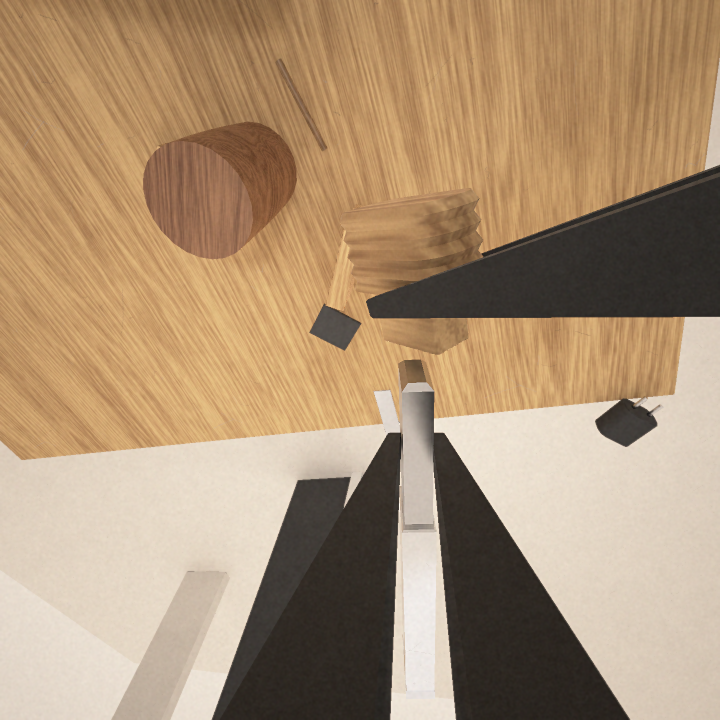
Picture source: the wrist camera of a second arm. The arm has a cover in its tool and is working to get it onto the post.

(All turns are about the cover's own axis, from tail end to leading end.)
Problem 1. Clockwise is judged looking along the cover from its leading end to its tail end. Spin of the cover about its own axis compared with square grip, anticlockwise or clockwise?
anticlockwise

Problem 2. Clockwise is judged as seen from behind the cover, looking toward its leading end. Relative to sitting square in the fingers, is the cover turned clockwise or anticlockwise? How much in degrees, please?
clockwise, 18°

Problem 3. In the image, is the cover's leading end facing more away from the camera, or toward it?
away

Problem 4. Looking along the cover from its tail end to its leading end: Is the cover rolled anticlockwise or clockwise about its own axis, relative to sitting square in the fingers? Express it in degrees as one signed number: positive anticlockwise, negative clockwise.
-18
